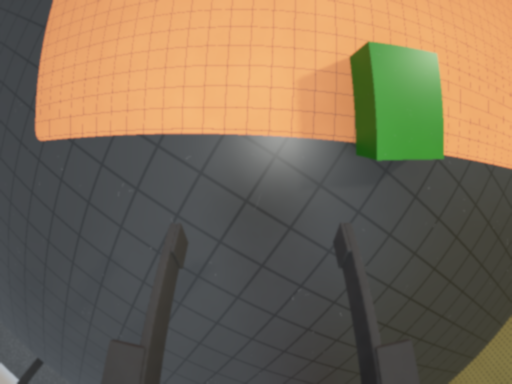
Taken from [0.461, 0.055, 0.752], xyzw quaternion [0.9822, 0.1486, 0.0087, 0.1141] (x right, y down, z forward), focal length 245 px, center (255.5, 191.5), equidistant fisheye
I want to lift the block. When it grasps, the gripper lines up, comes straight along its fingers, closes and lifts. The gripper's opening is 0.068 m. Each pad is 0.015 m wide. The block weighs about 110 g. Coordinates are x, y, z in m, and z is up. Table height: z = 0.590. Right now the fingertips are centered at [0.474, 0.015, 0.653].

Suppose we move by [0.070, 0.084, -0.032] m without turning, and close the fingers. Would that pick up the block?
Yes
